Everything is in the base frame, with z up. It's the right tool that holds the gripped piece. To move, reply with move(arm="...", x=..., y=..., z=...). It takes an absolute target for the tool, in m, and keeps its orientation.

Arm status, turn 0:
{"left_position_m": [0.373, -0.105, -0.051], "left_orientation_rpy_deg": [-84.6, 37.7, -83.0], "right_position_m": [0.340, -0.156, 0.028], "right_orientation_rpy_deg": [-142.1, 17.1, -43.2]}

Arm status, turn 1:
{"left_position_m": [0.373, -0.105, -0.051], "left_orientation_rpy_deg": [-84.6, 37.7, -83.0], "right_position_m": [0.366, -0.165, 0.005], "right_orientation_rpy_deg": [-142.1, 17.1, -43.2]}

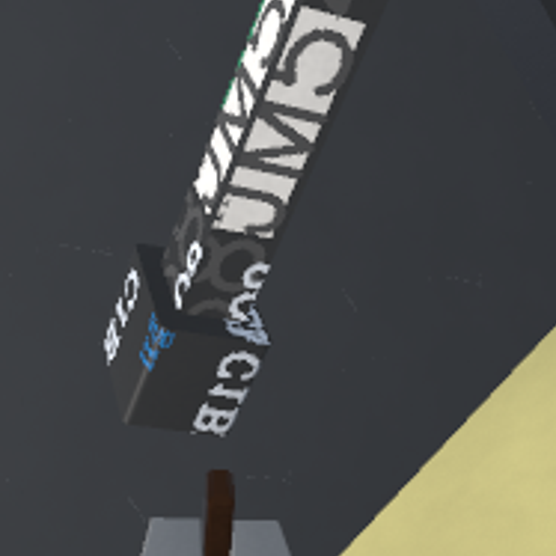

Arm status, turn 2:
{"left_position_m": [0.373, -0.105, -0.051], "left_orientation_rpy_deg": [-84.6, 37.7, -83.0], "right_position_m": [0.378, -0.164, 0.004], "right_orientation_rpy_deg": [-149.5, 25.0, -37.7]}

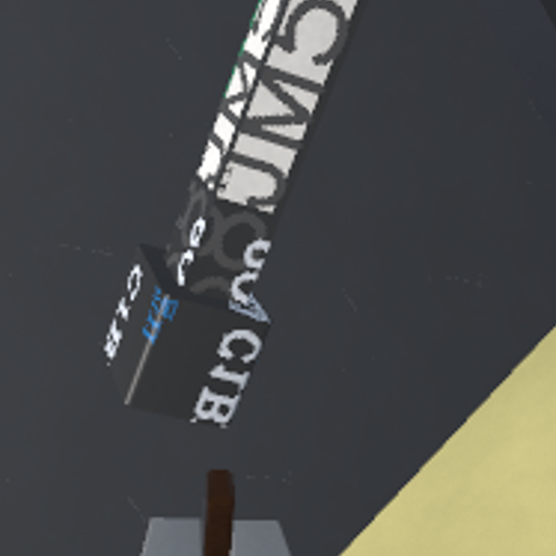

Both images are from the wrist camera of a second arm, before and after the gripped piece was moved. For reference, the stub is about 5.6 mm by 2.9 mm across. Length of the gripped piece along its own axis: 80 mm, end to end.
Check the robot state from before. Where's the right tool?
[0.378, -0.164, 0.004]
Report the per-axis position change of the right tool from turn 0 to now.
[0.038, -0.008, -0.024]
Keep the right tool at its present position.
move(arm="right", x=0.378, y=-0.164, z=0.004)
